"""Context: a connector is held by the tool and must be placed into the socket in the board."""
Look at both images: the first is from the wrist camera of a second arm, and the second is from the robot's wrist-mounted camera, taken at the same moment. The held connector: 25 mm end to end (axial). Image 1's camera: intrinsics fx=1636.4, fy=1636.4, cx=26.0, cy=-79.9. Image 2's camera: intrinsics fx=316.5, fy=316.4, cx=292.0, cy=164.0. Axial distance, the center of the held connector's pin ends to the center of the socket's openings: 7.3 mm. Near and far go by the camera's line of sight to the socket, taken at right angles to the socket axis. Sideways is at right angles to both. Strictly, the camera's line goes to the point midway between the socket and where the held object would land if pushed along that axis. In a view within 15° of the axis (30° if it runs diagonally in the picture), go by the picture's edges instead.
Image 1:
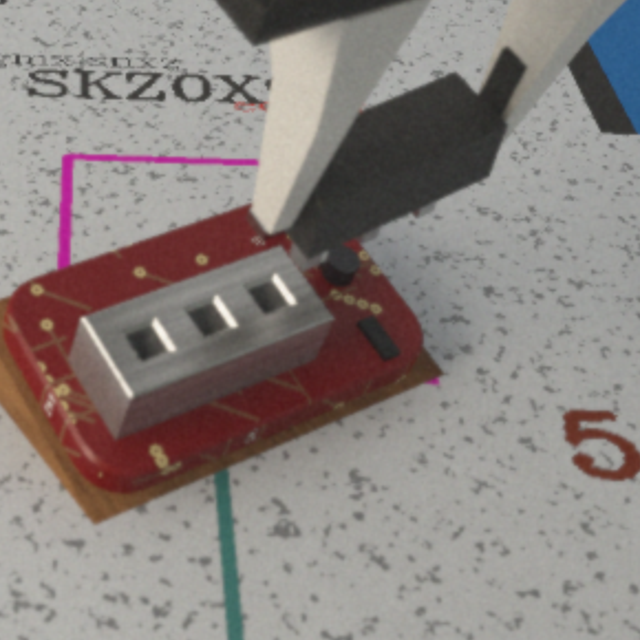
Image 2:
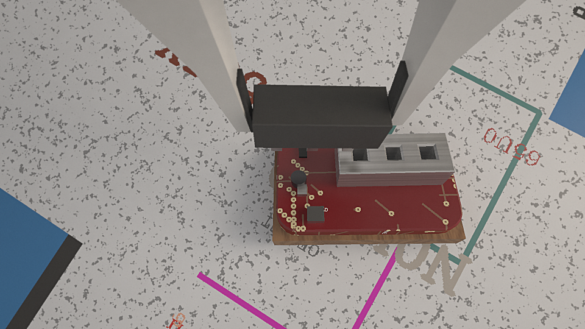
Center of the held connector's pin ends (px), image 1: [362, 233]
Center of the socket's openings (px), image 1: [210, 316]
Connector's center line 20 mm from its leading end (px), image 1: [385, 155]
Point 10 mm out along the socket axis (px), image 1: [224, 279]
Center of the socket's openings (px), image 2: [394, 152]
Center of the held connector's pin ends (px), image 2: [311, 146]
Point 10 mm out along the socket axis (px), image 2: [401, 138]
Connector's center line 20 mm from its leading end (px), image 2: [319, 114]
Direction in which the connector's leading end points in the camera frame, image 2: [-0.05, 0.40, 0.92]
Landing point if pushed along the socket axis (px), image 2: [311, 156]
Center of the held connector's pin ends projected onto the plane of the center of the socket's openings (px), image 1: [350, 259]
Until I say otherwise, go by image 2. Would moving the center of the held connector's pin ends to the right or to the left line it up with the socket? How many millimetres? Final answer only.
Right, 27.8 mm
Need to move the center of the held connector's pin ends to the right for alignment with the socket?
Yes
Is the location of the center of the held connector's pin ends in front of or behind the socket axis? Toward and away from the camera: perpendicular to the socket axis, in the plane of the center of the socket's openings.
In front
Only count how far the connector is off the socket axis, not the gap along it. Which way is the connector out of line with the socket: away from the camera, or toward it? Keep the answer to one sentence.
It is out of line toward the camera.
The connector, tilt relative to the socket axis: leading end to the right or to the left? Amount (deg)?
Left, 6 deg
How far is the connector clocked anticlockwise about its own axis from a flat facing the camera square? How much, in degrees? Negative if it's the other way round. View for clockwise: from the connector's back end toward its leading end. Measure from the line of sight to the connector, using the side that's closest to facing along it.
15
